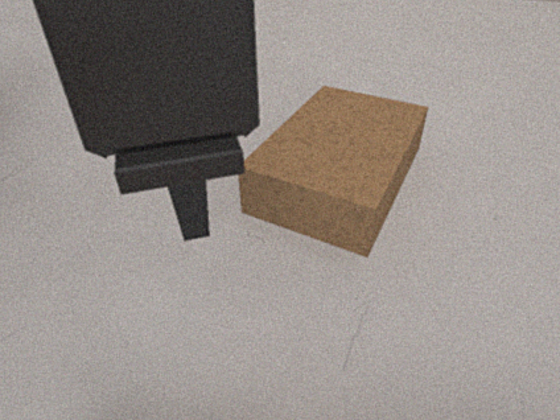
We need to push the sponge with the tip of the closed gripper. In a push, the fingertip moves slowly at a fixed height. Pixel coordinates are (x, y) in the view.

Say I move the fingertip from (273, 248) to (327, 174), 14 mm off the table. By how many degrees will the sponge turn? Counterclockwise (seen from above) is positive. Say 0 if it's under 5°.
0
